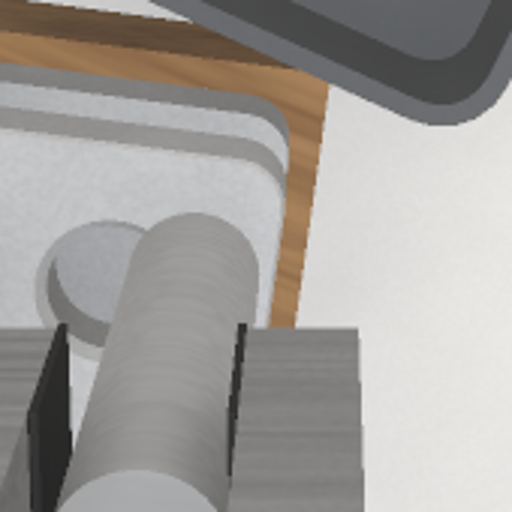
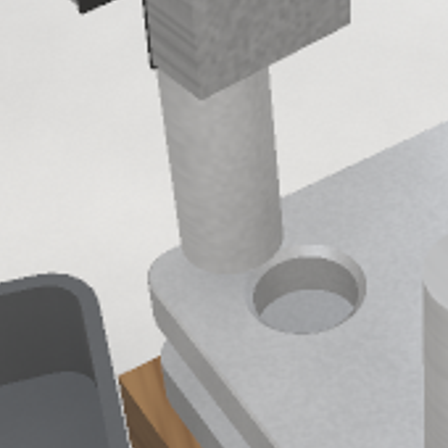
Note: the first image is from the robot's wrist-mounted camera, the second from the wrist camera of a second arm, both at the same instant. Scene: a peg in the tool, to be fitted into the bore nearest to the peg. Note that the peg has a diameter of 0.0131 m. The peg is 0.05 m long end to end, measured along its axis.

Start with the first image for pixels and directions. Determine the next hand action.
Shift the peg 7.8 mm to the left and 6.4 mm away from the viewer. Then push it straight in.
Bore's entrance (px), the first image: (110, 292)
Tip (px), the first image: (194, 274)
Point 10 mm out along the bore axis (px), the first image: (97, 333)
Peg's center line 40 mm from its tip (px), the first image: (153, 479)
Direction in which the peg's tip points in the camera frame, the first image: [0.00, -0.18, 0.98]
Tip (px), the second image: (232, 237)
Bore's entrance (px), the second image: (305, 288)
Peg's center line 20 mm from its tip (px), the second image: (218, 118)
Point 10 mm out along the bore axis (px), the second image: (301, 231)
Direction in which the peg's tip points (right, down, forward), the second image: [0.01, 0.79, 0.61]
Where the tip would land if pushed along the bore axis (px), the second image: (235, 267)
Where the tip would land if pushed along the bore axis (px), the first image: (198, 254)

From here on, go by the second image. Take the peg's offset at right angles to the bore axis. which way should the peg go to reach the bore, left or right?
right

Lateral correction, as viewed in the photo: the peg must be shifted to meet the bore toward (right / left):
Right

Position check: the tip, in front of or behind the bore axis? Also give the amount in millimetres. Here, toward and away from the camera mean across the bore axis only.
Behind, 5.1 mm
